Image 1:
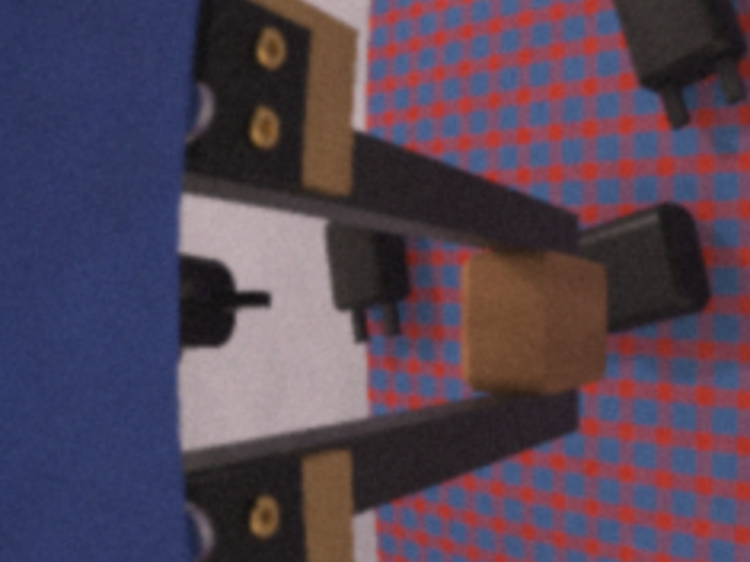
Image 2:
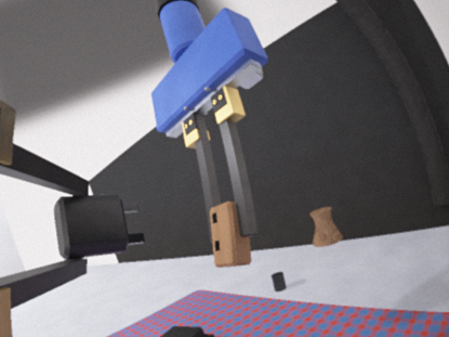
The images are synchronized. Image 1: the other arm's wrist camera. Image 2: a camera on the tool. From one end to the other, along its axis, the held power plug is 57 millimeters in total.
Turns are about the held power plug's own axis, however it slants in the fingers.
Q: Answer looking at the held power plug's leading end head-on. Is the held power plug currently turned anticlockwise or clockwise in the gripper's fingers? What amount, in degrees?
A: 15.4° clockwise
